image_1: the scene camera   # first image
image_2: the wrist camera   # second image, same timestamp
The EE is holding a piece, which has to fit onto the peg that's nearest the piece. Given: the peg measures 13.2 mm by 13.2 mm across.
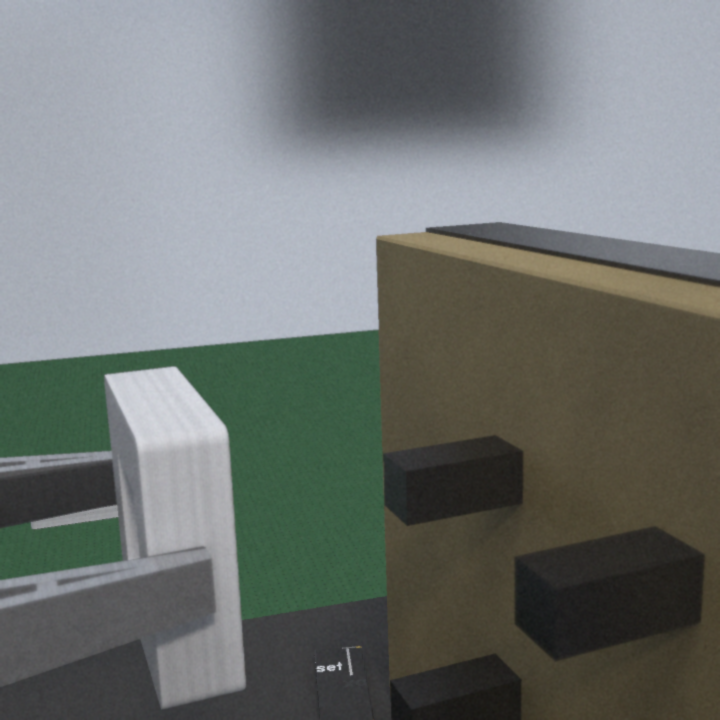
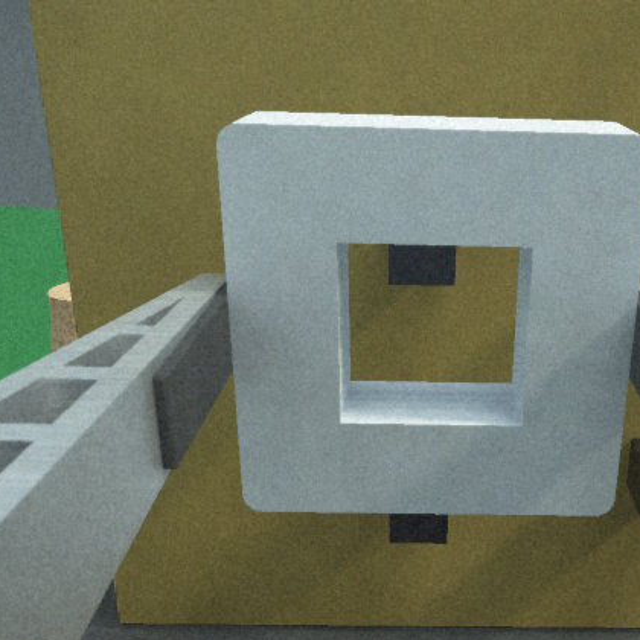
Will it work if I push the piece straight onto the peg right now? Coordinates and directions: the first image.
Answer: Yes. It's lined up and straight, so slide it straight on.
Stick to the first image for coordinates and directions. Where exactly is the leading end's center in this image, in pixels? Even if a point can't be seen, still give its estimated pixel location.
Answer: [207, 514]
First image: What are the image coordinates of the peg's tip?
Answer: [394, 489]
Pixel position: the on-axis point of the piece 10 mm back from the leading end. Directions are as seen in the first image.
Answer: [160, 522]
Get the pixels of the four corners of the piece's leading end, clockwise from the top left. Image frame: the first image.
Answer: [174, 364], [228, 428], [246, 694], [192, 576]
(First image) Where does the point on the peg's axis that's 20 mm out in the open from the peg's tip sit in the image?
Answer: [312, 503]
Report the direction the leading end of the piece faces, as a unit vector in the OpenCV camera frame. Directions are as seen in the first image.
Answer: [0.93, -0.12, 0.34]
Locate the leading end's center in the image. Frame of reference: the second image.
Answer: [433, 304]
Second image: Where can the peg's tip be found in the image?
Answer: [422, 252]
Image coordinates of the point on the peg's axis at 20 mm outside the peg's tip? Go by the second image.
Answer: [421, 279]
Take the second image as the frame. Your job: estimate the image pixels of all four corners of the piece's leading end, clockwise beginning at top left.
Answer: [240, 110], [629, 122], [594, 466], [263, 461]
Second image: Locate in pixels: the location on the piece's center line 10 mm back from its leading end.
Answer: [433, 324]
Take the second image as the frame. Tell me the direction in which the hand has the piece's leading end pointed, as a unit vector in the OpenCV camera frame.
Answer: [-0.03, -0.40, 0.92]
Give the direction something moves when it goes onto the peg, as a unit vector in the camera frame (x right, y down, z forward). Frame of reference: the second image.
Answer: [-0.03, -0.40, 0.92]
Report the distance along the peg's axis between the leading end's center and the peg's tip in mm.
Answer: 44.1 mm
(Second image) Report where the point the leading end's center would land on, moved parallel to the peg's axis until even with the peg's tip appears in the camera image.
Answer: [432, 239]
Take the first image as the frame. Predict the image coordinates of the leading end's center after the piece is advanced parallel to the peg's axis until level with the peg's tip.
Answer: [397, 480]
